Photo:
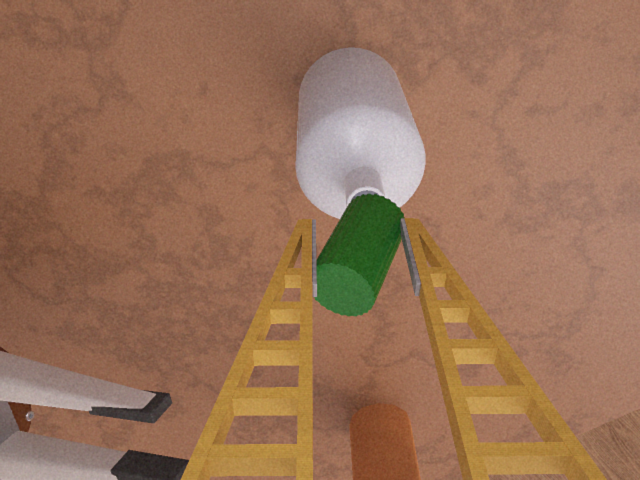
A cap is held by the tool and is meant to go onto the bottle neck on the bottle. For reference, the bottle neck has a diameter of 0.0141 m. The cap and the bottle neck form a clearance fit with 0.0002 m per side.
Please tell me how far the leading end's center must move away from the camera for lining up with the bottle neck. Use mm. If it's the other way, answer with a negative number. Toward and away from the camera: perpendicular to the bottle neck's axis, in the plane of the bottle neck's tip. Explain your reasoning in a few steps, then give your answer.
Leading end at (375, 219), bottle neck at (366, 204)
Gap along the axis ≈ 31.9 mm
Pushed straight on, it lands at (366, 168)
Its miss has a component of 35.0 px nearer to the camera
Scale that way ≈ 2.53 px/mm
Offset = 35.0 / 2.53 = 13.8 mm
Answer: 13.8

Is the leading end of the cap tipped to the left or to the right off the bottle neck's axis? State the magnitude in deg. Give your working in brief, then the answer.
Leading end at (375, 219)
30 mm back along its center line: (341, 289)
If it were straight, that would be at (387, 284)
The difference has a component of 46.7 px to the left
At about 4.0 px/mm, that's 46.7 / 4.0 = 11.7 mm
Its tail end leans asin(11.7 / 30) = 23° that way, so its leading end points to the right
Answer: 23° right
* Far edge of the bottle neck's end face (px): (369, 221)
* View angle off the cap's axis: 41°
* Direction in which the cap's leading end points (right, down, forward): [0.37, -0.61, 0.70]
